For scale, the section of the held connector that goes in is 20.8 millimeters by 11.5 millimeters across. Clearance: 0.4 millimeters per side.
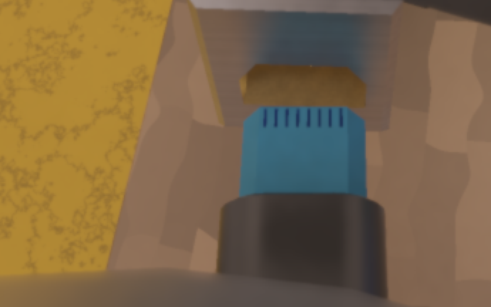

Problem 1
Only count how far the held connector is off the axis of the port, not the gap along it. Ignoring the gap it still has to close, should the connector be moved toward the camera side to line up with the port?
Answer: Yes
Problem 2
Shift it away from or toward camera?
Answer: Toward
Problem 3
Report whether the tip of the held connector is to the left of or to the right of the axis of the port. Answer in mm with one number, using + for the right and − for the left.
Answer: 0.8
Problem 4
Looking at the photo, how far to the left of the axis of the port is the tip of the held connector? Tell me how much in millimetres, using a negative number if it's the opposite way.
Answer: -0.8
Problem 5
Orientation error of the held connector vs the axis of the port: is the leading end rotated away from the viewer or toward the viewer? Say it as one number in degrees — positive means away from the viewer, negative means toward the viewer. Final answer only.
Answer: -2
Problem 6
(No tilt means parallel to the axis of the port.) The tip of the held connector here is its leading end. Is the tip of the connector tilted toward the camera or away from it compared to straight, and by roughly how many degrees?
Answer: Toward the camera, 2°
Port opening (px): [303, 86]
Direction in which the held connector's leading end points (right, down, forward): [-0.01, -0.88, 0.47]
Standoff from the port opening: 4.2 mm
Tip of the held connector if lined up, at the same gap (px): [301, 107]
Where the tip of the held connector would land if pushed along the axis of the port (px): [306, 102]
